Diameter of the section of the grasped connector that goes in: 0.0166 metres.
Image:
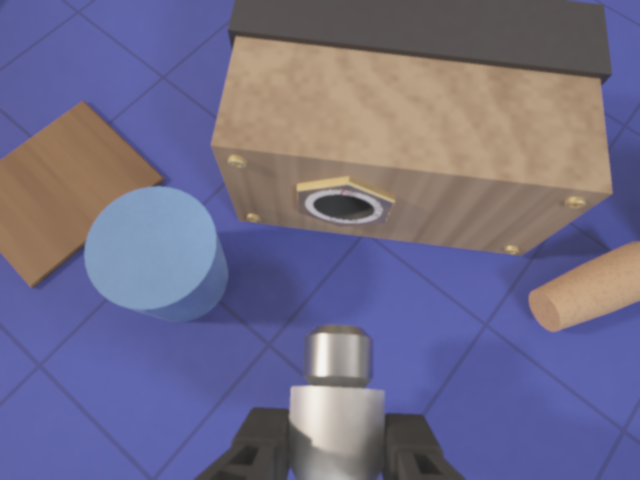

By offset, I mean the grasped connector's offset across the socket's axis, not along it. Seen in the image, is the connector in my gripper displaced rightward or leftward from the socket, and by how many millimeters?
Rightward, 2 mm

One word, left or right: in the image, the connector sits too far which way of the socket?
right

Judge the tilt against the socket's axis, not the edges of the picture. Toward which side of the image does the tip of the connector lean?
Left

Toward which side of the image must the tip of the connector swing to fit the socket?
Right

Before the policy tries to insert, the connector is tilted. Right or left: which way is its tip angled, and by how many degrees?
Left, 4.6 degrees

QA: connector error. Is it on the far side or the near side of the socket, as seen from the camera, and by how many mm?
Near side, 3 mm

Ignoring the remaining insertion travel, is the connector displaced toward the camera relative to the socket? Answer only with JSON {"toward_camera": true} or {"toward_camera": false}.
{"toward_camera": true}

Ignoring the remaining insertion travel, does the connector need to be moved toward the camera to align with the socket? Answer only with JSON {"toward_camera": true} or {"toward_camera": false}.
{"toward_camera": false}
